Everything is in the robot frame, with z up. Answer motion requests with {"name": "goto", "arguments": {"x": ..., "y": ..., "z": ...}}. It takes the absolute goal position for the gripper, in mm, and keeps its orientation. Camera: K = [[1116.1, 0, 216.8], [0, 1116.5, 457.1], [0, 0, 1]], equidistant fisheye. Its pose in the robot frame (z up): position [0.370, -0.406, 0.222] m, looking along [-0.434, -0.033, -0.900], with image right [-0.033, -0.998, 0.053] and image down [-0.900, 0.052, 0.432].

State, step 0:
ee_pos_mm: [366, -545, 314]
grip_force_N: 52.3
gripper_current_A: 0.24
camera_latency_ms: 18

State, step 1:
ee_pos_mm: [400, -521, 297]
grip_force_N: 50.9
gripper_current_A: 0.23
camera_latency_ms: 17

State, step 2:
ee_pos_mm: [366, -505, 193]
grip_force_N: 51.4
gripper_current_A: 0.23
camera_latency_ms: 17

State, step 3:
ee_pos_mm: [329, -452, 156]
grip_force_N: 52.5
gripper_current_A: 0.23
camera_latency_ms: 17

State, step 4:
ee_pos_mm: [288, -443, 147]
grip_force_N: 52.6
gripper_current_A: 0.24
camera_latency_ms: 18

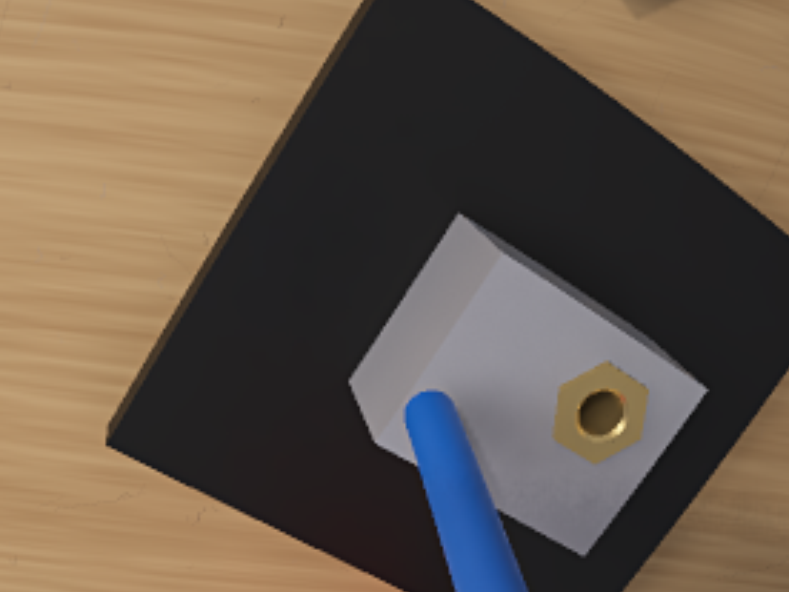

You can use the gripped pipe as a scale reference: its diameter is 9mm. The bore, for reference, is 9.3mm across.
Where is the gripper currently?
[288, -443, 147]

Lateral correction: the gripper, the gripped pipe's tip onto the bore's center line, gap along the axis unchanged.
{"name": "goto", "arguments": {"x": 282, "y": -479, "z": 147}}
